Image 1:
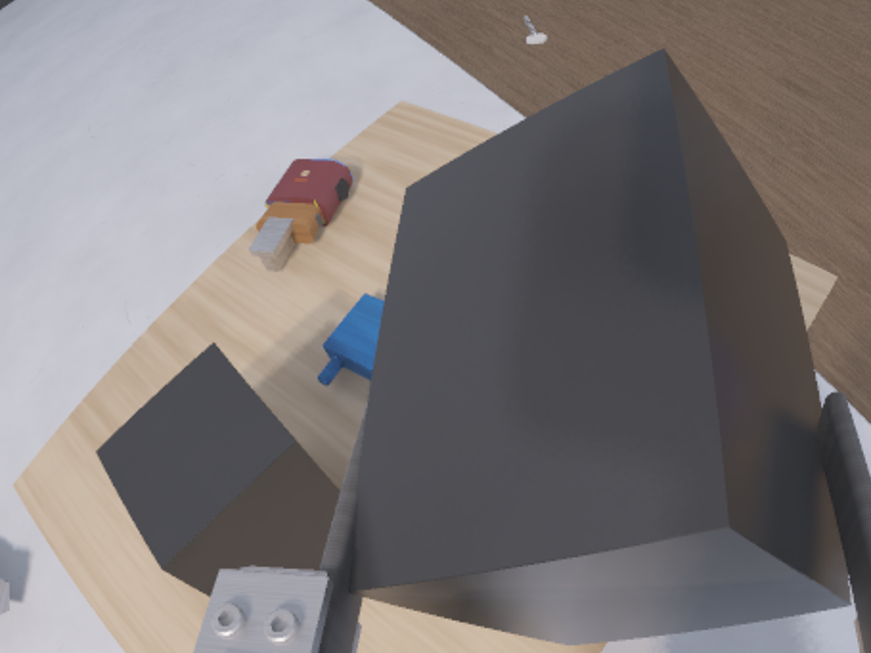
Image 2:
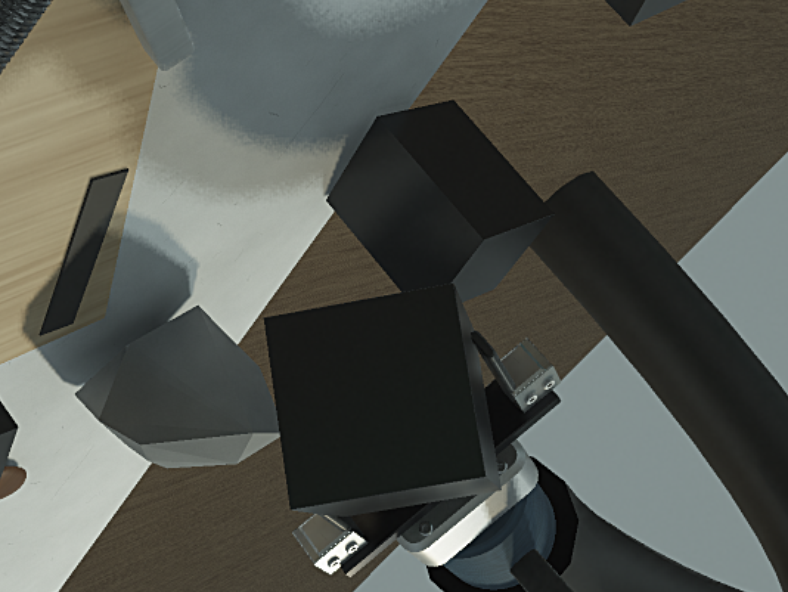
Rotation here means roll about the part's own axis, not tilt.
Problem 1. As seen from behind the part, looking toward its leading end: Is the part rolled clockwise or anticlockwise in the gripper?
Anticlockwise

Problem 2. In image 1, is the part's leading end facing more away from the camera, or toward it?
Away
